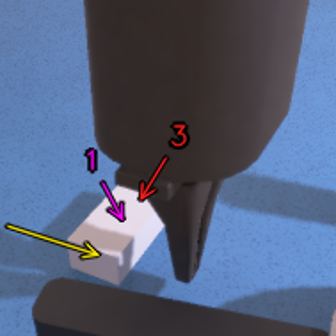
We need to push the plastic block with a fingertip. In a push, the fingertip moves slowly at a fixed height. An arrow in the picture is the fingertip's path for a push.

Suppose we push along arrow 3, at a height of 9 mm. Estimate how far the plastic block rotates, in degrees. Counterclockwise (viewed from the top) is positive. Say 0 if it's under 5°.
0
